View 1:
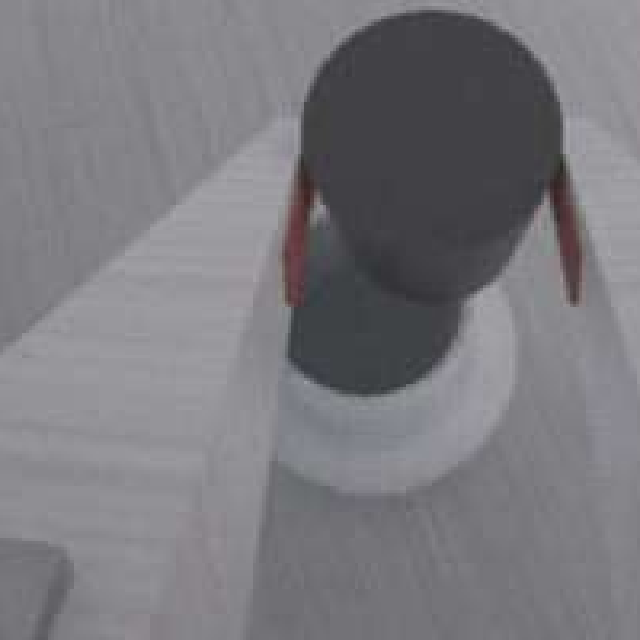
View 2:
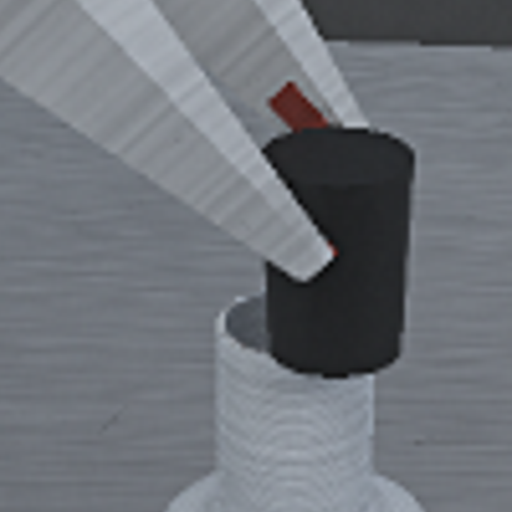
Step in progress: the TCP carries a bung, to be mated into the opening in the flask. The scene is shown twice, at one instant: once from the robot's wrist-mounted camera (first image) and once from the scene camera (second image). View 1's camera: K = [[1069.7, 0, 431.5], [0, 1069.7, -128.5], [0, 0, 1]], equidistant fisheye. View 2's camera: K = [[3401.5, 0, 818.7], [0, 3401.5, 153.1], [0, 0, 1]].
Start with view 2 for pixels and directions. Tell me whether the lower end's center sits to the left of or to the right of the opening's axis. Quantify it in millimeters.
right, 7.5 mm
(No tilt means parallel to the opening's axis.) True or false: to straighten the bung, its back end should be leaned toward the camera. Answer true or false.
true
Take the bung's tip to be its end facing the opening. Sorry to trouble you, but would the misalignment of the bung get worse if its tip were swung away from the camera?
No
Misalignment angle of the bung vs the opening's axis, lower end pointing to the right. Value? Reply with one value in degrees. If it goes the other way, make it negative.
0
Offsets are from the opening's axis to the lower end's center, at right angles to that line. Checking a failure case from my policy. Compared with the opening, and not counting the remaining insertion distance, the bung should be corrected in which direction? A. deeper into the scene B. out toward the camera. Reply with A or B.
A
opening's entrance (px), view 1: [364, 301]
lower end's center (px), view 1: [431, 219]
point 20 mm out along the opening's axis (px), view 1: [361, 271]
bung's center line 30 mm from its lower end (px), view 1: [431, 155]
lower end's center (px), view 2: [335, 348]
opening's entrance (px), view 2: [295, 321]
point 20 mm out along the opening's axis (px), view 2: [296, 228]
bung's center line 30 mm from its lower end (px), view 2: [337, 203]
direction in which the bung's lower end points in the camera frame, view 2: [-0.07, 0.92, 0.38]
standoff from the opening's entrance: 1.2 mm
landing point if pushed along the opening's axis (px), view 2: [335, 354]
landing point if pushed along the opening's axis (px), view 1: [431, 221]
